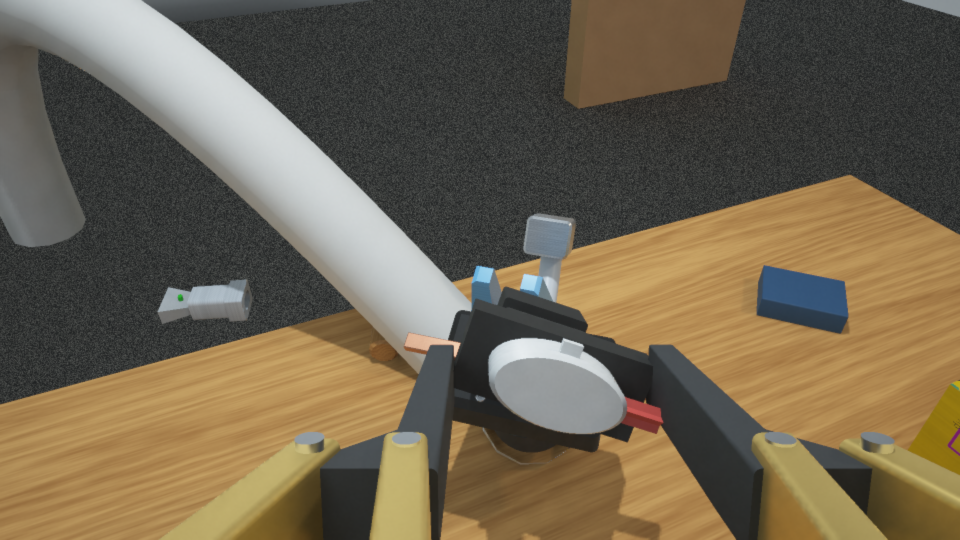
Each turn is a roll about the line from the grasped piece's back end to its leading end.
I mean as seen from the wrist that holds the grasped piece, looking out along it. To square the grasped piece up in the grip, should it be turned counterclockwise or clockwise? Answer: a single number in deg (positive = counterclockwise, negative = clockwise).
+18.4

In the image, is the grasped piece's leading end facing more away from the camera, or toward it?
away
